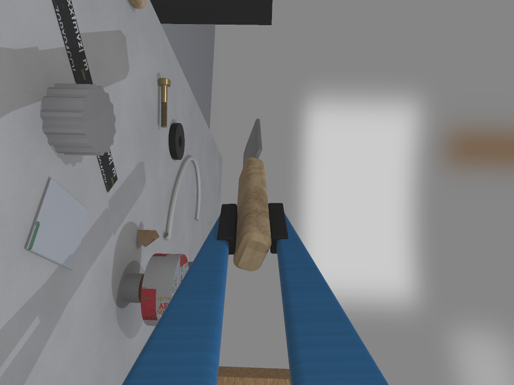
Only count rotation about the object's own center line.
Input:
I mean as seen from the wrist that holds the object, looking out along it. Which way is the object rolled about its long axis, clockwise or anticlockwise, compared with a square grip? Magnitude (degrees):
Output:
21 degrees clockwise

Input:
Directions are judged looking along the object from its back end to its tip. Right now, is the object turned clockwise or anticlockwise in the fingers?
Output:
clockwise

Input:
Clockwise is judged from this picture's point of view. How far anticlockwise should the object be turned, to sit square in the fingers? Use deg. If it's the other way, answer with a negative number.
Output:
21

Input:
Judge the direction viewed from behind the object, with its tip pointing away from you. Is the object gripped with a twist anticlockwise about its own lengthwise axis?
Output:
no
